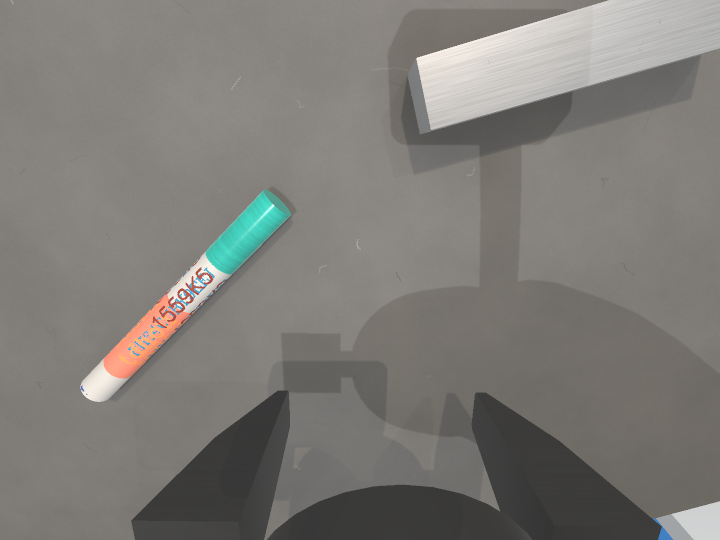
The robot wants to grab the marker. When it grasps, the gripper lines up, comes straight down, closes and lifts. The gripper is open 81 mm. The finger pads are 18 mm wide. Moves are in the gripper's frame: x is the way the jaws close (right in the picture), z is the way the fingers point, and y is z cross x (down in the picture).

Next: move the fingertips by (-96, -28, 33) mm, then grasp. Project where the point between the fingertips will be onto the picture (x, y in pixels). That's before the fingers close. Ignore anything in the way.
(187, 317)

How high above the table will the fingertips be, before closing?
6 mm

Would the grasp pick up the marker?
Yes.

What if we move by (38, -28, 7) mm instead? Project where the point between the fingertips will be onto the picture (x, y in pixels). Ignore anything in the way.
(469, 344)

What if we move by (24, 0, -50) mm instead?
(463, 509)

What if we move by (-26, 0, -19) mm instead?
(318, 438)
